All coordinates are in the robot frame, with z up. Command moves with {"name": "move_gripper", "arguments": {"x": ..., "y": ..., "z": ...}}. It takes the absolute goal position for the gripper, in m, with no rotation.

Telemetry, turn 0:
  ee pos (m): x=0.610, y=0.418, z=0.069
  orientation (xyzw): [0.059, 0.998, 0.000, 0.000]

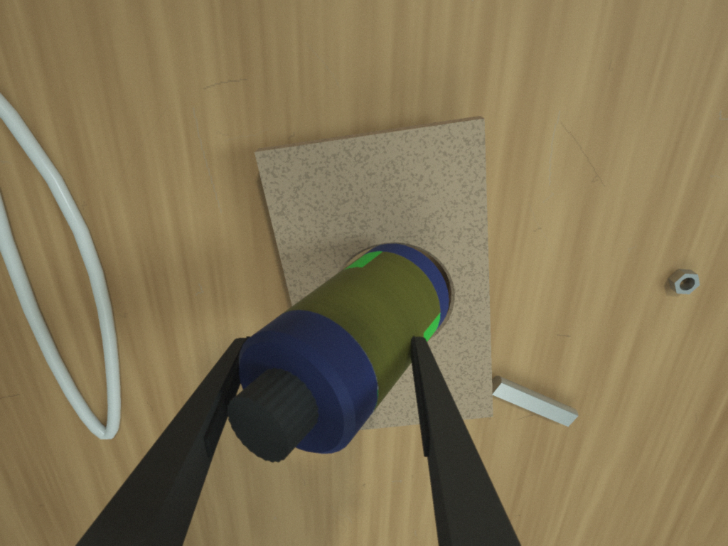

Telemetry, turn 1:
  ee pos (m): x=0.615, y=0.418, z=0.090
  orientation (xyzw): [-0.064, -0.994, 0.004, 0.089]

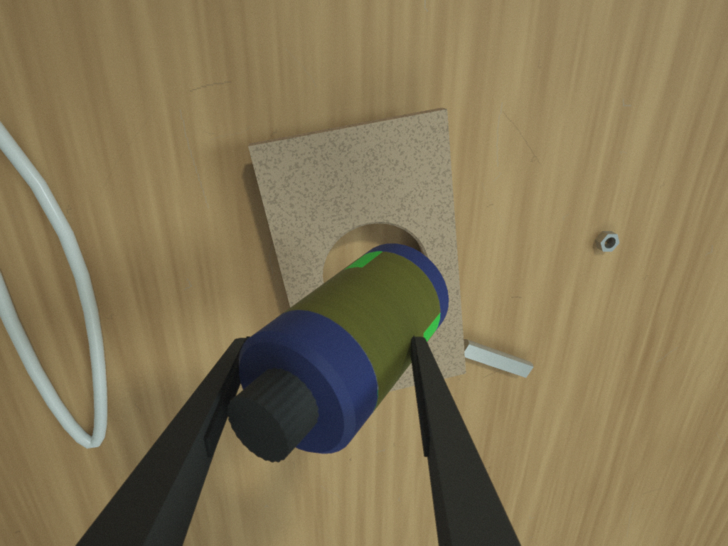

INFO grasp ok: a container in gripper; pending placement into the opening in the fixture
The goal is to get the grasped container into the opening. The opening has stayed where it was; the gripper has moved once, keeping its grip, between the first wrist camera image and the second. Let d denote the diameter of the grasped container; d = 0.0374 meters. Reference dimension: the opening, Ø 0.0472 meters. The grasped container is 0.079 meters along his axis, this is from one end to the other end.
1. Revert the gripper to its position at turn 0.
{"name": "move_gripper", "arguments": {"x": 0.610, "y": 0.418, "z": 0.069}}
